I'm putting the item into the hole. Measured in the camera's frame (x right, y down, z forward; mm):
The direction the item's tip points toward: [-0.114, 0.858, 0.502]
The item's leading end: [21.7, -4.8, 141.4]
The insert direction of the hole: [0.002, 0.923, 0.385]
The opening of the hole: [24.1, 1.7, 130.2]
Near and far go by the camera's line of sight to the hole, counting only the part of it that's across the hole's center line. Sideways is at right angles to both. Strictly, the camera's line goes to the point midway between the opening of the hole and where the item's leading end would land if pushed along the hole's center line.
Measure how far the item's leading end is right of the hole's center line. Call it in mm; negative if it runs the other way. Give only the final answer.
-4.6

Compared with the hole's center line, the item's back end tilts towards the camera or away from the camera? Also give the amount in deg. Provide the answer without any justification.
6 degrees towards

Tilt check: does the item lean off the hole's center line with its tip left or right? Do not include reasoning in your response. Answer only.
Left

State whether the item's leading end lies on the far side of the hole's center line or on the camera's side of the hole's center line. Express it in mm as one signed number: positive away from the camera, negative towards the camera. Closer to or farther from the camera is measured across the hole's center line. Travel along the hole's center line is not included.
12.3
